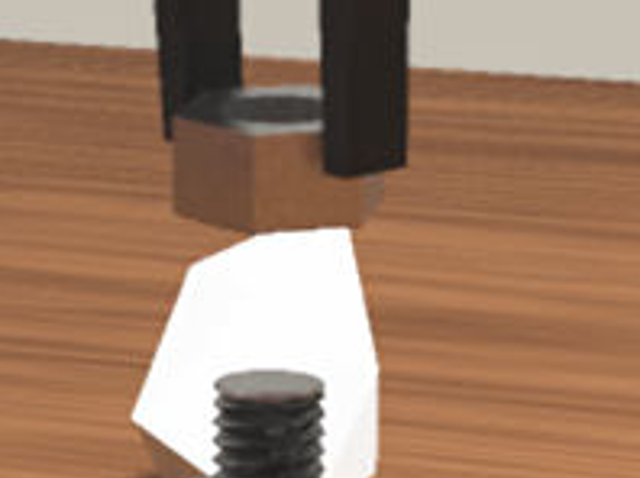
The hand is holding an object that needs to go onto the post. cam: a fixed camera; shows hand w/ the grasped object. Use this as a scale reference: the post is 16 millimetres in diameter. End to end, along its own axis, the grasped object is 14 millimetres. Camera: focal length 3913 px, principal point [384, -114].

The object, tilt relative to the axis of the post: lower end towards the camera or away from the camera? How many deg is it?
Away, 4.6°
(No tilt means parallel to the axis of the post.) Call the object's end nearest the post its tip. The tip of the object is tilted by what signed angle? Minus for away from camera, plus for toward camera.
-4.6°
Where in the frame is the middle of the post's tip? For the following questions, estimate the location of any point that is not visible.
[268, 380]
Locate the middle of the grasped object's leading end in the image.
[279, 208]
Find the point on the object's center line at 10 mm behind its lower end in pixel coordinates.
[280, 135]
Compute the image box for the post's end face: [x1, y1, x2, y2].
[215, 368, 322, 392]
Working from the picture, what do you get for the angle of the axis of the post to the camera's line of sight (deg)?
77.0°
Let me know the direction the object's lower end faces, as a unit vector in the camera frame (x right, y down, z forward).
[-0.01, 0.98, 0.18]
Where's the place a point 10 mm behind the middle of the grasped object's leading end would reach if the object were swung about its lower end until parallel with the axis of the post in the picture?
[280, 134]
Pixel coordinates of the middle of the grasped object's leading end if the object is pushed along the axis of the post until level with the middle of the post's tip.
[278, 381]
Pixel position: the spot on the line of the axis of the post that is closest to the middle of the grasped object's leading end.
[270, 207]
